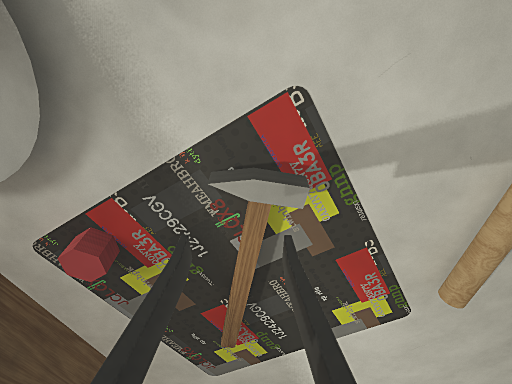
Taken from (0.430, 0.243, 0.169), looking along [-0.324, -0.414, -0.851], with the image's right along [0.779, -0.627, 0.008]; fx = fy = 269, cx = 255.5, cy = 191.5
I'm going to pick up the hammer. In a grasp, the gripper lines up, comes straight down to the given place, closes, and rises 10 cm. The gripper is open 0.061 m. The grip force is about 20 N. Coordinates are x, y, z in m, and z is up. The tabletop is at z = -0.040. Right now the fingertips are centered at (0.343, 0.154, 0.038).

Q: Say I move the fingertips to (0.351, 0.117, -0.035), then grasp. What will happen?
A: It's held firmly, and lifts cleanly.

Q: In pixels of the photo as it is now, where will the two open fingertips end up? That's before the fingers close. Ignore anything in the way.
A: (240, 211) and (306, 211)
